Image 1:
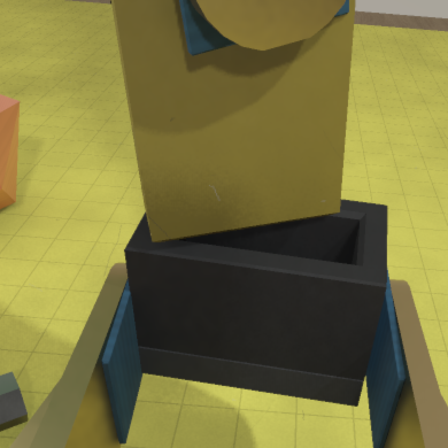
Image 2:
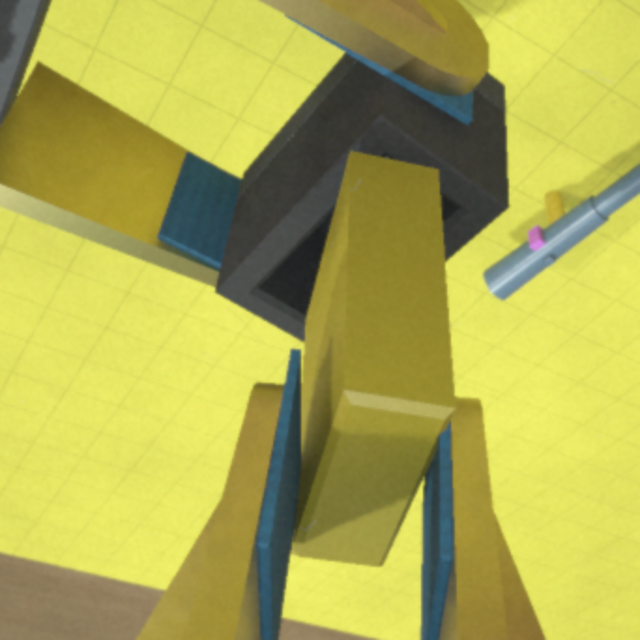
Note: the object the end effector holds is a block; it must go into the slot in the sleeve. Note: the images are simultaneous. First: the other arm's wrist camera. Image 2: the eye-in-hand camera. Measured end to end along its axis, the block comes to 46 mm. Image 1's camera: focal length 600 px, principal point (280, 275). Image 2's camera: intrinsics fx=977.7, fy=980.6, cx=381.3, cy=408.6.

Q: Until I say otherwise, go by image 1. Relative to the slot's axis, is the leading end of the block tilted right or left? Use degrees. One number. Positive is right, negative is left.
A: +4
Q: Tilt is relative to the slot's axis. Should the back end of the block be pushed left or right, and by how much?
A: Right, 4°
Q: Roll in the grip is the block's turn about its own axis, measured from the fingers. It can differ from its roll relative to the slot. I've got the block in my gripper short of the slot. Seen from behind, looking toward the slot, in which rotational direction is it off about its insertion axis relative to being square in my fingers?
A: Clockwise
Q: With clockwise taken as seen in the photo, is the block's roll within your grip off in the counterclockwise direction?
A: No
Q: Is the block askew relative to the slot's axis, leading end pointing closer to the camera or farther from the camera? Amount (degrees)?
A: Closer, 2°
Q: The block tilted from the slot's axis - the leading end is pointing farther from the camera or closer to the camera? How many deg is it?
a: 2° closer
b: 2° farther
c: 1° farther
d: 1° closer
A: a
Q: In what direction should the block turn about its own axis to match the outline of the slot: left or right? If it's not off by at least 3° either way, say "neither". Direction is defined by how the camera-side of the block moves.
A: Left
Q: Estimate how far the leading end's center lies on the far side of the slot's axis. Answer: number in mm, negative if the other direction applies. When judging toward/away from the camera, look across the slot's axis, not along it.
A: +0.2
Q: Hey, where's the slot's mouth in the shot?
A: (265, 224)
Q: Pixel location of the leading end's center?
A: (241, 212)
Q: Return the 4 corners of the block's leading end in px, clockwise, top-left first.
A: (150, 209), (313, 186), (332, 214), (158, 242)
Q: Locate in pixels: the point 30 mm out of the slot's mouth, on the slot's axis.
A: (275, 58)
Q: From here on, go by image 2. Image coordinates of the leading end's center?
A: (367, 246)
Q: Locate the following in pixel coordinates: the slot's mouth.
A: (353, 254)
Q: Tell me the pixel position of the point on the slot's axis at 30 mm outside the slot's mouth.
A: (335, 403)
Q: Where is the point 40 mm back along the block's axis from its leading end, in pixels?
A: (365, 455)
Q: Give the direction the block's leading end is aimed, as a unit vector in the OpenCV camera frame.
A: [-0.01, -0.75, 0.66]
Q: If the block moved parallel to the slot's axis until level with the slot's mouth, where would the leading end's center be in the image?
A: (368, 235)
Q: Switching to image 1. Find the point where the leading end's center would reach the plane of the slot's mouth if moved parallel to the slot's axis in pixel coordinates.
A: (240, 222)
